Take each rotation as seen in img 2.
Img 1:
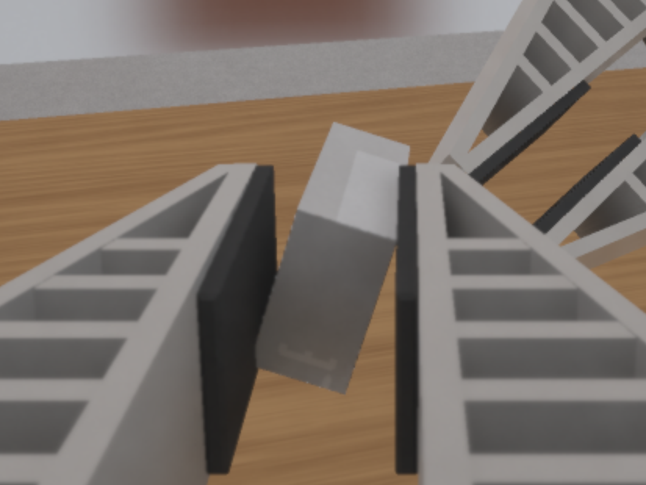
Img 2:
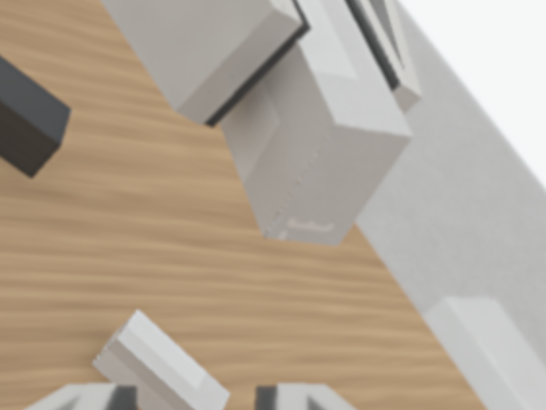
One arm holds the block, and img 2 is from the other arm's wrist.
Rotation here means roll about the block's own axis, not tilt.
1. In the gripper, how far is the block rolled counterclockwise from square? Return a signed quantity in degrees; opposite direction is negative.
+18
